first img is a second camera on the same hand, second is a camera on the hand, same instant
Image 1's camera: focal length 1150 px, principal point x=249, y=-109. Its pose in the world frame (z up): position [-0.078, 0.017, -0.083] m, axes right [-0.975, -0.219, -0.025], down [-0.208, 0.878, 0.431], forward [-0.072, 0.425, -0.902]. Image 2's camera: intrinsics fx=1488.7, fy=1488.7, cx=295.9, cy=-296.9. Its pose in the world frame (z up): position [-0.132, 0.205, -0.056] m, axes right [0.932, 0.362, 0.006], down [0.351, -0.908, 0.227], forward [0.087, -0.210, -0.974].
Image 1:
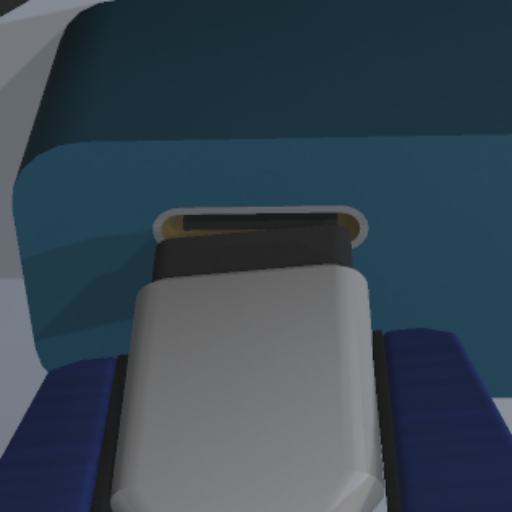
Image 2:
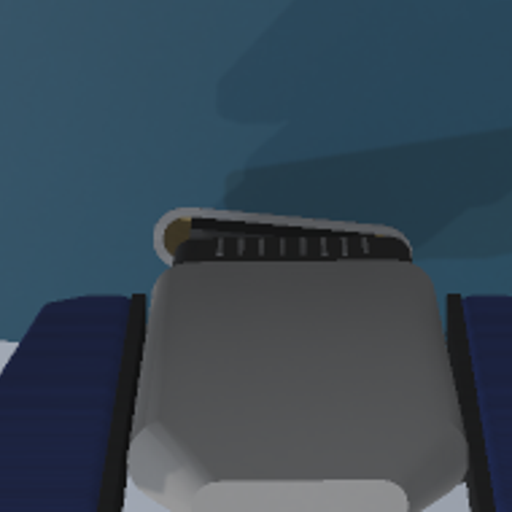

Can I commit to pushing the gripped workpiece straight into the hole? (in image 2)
Not yet. Swing the gripped workpiece's tail end 6 degrees away from the camera, pivoting on its tip. Twist it 6 degrees clockwise, as seen from its tail end. Move the gripped workpiece 1 mm left. Then push it straight in.
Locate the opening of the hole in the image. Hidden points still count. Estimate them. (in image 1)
x=260, y=229
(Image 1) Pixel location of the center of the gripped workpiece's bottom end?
x=252, y=242
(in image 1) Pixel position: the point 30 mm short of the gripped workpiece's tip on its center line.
x=246, y=463
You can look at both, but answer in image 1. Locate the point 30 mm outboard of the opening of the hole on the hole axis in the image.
x=255, y=426
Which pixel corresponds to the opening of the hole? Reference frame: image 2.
x=283, y=247
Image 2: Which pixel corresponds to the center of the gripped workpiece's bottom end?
x=292, y=257
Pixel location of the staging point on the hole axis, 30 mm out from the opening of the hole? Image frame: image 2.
x=281, y=447
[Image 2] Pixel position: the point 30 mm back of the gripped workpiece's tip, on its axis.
x=297, y=431
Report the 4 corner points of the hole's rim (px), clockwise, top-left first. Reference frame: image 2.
x=167, y=214, x=403, y=236, x=397, y=280, x=162, y=258
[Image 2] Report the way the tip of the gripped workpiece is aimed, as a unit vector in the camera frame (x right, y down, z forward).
[-0.02, -0.13, 0.99]
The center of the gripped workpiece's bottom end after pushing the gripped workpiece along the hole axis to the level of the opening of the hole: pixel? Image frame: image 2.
x=292, y=245
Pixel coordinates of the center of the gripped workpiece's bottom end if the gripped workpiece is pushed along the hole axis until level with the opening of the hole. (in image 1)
x=252, y=231
